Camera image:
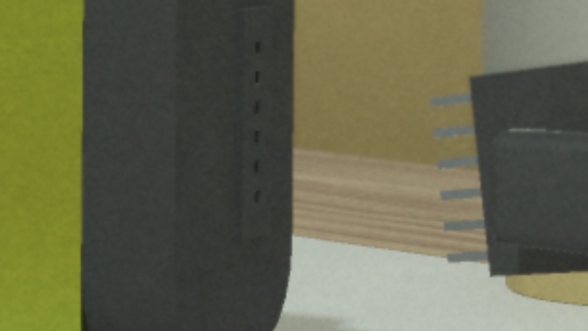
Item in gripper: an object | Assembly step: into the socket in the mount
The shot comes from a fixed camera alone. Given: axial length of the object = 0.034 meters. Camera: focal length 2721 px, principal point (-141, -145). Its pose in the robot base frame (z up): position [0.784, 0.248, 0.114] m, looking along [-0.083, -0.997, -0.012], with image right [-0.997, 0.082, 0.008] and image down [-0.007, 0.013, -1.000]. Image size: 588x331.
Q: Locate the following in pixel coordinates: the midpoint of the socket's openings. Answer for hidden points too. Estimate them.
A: (257, 122)
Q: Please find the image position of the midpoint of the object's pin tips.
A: (442, 179)
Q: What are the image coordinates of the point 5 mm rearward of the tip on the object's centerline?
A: (474, 176)
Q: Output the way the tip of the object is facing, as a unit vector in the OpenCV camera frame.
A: [-0.54, 0.16, 0.82]
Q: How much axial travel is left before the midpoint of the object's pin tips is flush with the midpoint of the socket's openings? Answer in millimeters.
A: 22 mm
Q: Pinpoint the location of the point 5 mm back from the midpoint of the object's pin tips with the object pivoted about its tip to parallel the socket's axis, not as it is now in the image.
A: (485, 183)
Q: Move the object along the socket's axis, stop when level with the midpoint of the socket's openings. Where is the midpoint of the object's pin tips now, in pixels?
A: (258, 166)
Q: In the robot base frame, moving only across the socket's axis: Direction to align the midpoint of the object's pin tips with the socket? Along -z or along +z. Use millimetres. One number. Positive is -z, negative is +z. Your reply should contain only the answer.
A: -5
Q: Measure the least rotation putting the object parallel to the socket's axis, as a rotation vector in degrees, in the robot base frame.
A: [-6, -9, 27]
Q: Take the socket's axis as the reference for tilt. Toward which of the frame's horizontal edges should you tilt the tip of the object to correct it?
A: Toward the top edge
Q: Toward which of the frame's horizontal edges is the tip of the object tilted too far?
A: Toward the bottom edge
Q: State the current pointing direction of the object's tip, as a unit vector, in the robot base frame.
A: [0.47, -0.86, -0.18]
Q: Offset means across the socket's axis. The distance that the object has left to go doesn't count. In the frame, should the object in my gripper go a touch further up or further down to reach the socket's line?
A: up
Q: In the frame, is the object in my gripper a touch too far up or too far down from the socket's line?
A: down
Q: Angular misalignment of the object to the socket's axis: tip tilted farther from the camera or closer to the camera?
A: farther
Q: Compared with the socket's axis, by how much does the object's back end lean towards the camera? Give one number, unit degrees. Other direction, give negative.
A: +28
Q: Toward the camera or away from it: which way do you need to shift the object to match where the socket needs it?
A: Toward
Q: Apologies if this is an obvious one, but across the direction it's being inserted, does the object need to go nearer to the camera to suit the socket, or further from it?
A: nearer
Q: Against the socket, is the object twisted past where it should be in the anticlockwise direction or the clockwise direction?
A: clockwise
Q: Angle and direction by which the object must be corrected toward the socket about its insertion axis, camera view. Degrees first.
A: 4° counterclockwise
